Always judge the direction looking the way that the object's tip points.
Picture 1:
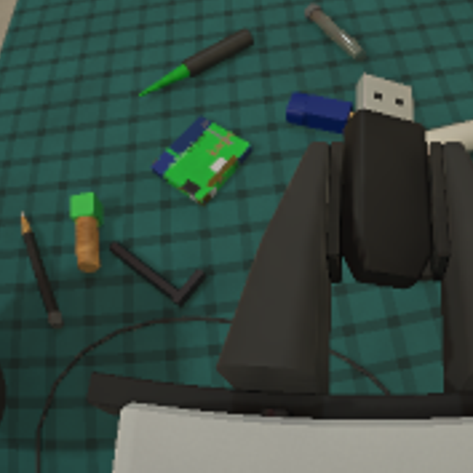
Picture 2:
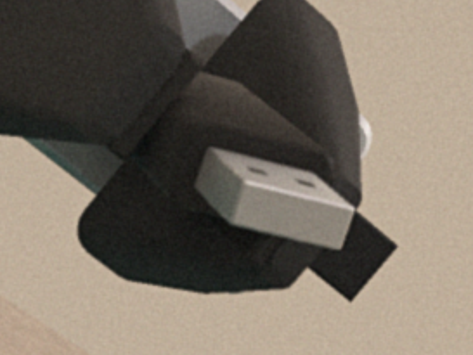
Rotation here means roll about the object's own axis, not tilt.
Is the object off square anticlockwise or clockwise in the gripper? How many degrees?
Clockwise, 23 degrees
